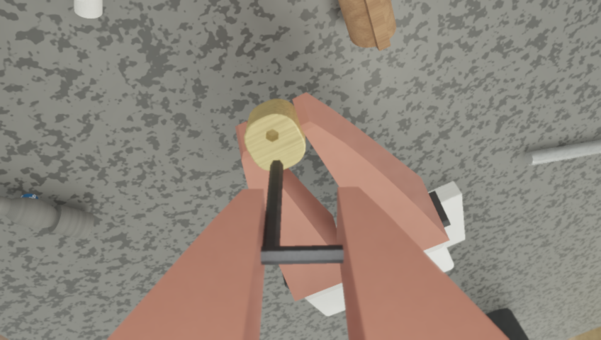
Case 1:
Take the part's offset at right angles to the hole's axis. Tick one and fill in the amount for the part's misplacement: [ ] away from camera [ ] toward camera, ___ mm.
Away from camera, 5.3 mm
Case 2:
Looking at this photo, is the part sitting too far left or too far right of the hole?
It's sitting too far right.
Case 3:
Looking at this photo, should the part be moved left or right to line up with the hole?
It should be moved left.
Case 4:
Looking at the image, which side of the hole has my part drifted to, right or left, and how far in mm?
Right, 2.3 mm
